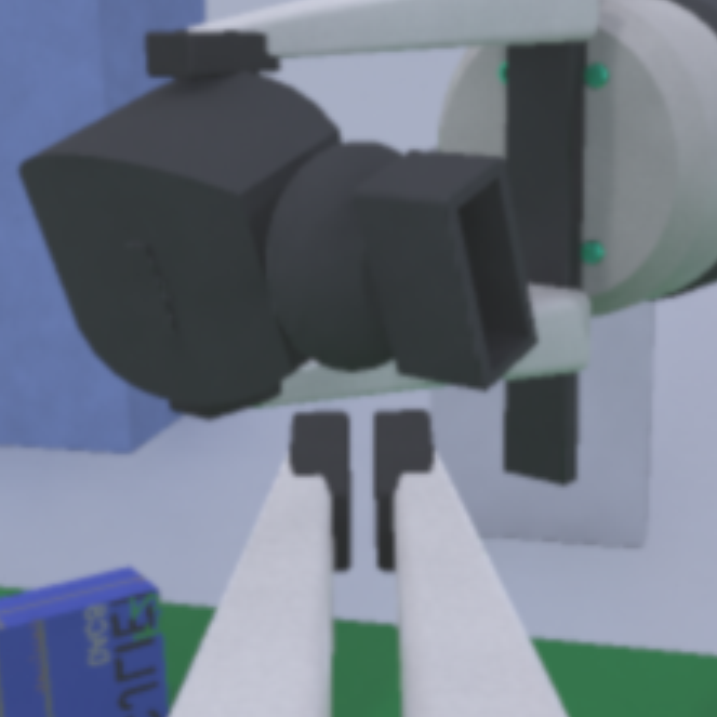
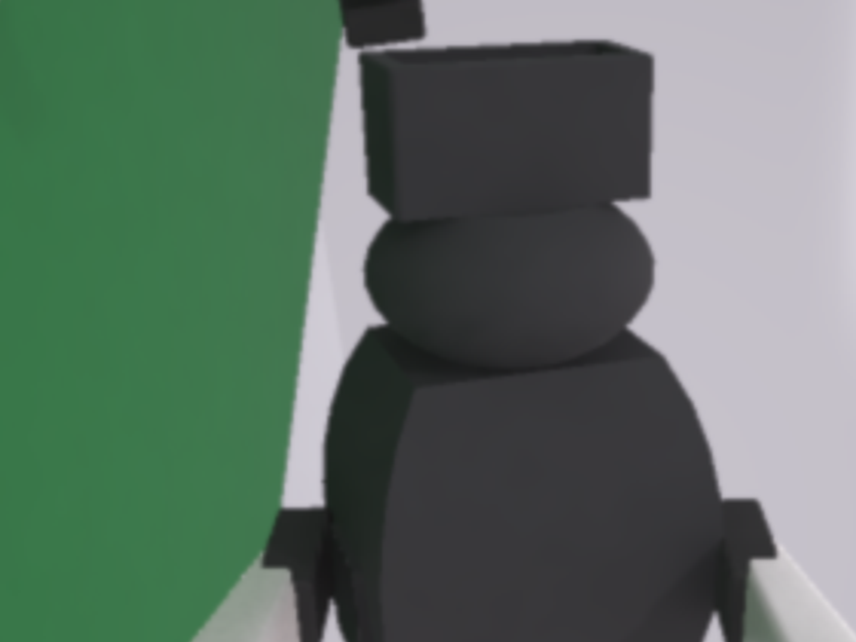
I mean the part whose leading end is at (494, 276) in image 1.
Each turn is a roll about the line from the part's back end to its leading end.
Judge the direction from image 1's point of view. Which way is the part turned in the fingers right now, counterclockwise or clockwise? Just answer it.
Counterclockwise
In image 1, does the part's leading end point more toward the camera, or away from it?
Toward
